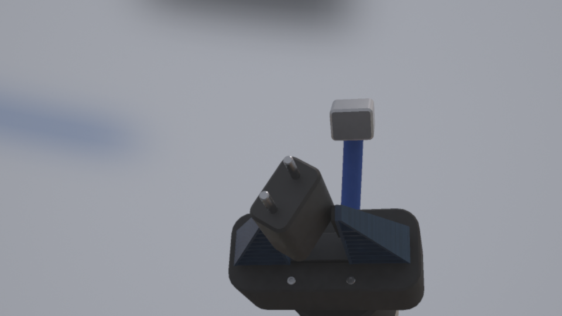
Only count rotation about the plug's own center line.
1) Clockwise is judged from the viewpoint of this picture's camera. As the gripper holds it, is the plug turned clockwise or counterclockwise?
clockwise
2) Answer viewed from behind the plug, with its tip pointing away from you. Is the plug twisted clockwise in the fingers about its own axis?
no
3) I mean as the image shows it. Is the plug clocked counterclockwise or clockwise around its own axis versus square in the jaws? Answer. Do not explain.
clockwise
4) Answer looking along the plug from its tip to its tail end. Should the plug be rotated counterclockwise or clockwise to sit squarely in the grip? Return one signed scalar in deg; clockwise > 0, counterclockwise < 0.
-31
